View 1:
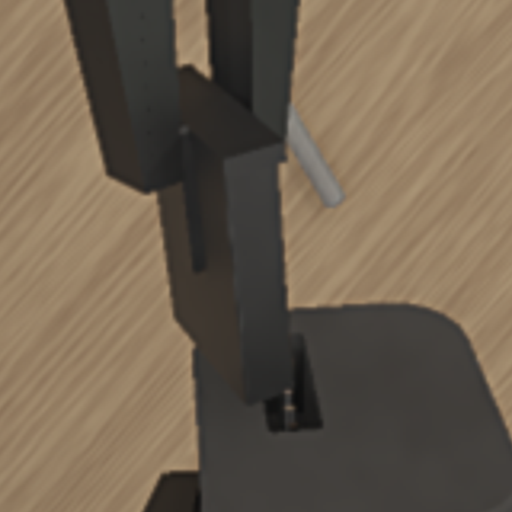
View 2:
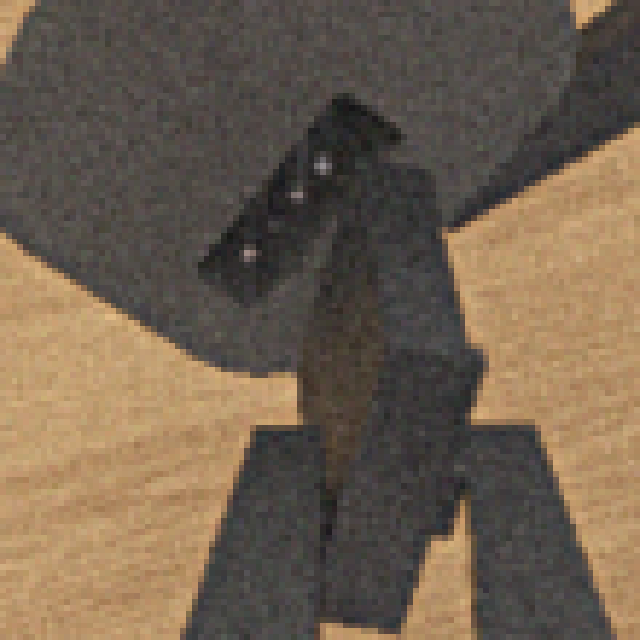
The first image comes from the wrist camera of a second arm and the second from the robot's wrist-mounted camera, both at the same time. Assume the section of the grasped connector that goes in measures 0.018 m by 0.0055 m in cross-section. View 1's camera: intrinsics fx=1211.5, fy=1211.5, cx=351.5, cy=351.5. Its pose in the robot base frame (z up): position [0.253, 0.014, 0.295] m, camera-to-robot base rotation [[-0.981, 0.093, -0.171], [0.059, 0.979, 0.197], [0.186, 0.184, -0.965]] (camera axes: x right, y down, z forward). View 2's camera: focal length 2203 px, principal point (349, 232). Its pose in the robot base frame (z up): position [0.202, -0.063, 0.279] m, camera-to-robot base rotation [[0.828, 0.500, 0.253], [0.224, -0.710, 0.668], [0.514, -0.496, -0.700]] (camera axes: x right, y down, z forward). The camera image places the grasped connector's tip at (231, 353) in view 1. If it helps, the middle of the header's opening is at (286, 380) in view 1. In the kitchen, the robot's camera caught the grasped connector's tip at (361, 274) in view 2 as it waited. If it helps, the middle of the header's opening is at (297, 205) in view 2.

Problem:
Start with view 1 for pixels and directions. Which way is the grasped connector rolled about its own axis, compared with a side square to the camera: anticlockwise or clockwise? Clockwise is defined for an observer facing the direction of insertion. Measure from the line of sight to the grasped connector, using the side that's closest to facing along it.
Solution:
anticlockwise
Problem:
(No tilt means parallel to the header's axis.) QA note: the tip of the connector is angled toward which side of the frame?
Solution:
Right
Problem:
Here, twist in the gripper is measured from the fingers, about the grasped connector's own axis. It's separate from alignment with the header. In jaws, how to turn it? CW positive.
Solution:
-15°
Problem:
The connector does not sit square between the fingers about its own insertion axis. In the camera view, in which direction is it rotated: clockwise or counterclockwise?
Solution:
Clockwise
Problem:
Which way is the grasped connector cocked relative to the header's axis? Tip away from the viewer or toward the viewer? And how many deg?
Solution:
away, 4 deg
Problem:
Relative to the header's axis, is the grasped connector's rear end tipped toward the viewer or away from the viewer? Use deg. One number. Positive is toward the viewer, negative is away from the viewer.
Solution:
4
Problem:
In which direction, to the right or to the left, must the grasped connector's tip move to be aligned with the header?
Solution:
right
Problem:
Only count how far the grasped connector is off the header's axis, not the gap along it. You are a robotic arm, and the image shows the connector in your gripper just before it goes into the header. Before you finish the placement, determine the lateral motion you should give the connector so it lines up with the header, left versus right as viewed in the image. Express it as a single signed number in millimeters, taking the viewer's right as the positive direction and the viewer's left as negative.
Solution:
+6 mm
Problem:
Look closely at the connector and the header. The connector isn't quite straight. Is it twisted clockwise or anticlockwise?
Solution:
anticlockwise
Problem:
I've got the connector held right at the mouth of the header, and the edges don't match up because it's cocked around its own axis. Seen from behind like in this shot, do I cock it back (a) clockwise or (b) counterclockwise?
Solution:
a
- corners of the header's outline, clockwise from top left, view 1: (252, 336), (303, 332), (324, 429), (267, 433)
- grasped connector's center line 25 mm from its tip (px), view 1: (208, 137)
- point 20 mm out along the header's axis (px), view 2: (286, 350)
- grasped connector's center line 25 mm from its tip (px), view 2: (390, 468)
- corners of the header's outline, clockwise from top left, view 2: (341, 88), (407, 133), (255, 315), (190, 273)
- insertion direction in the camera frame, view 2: [0.01, -0.47, 0.88]
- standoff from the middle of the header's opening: 4 mm
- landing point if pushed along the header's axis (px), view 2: (361, 248)
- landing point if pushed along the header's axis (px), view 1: (232, 383)
